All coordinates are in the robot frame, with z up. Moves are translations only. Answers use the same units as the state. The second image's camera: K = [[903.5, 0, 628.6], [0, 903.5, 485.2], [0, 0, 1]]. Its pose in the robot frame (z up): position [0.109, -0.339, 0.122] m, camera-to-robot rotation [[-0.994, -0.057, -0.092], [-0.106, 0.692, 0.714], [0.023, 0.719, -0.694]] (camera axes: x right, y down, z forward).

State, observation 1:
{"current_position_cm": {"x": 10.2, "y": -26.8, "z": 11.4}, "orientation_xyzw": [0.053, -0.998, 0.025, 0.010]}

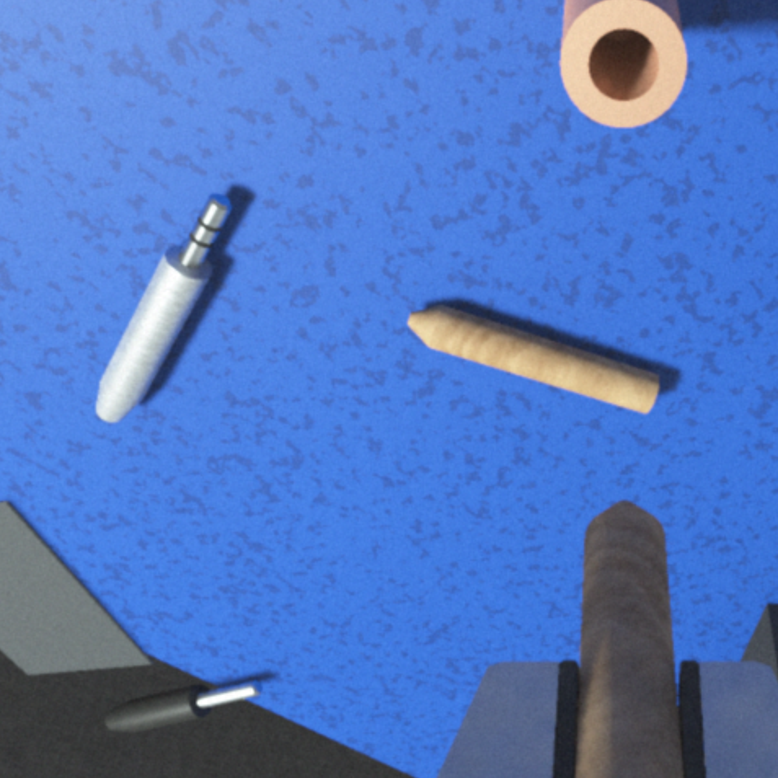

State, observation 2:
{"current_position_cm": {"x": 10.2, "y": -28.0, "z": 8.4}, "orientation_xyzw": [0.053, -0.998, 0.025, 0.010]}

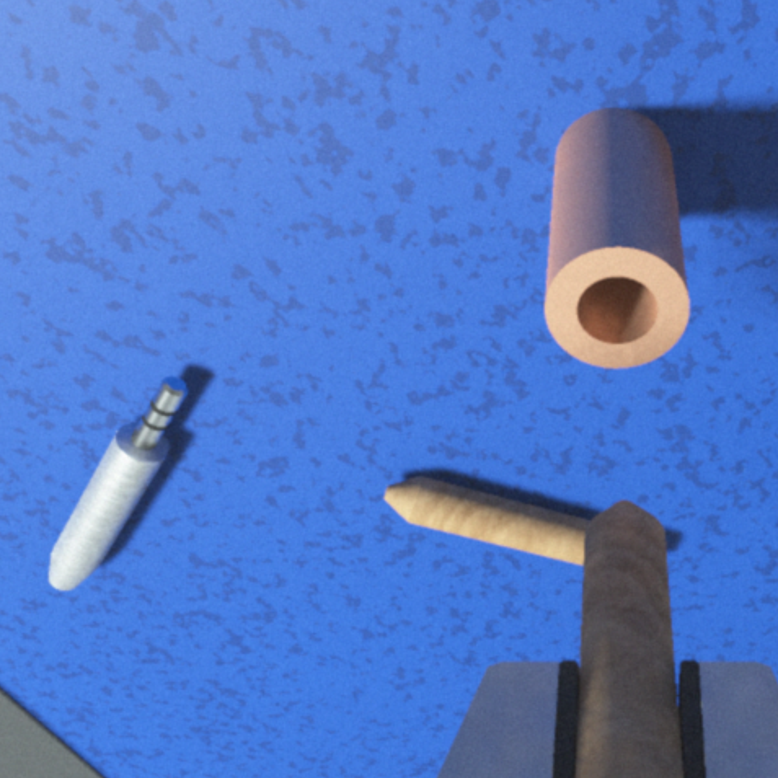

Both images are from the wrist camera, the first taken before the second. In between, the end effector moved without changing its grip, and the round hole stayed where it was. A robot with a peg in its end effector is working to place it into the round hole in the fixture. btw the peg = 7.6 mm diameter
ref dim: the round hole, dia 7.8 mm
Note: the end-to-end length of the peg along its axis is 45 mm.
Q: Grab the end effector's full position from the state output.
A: {"x": 10.2, "y": -28.0, "z": 8.4}
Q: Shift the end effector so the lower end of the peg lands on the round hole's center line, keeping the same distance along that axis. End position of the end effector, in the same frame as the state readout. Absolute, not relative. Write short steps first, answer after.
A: Now at {"x": 10.2, "y": -28.0, "z": 8.4}
Move by {"x": 0.2, "y": -1.4, "z": 0.0}
x: 10.2 + 0.2 = 10.4
y: -28.0 - 1.4 = -29.4
z: 8.4 + 0.0 = 8.4
=> {"x": 10.4, "y": -29.4, "z": 8.4}
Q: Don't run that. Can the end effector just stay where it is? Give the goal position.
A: {"x": 10.2, "y": -28.0, "z": 8.4}
